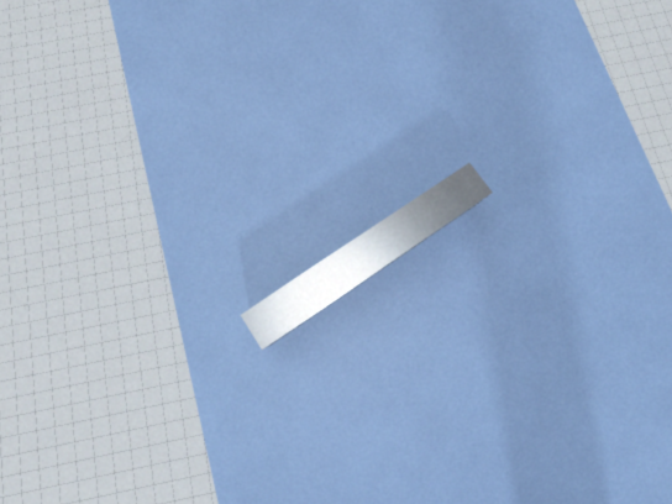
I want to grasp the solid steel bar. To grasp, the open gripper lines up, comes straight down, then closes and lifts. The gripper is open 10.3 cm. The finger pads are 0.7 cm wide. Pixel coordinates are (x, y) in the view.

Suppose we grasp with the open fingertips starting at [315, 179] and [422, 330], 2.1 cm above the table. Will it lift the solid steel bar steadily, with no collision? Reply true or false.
true
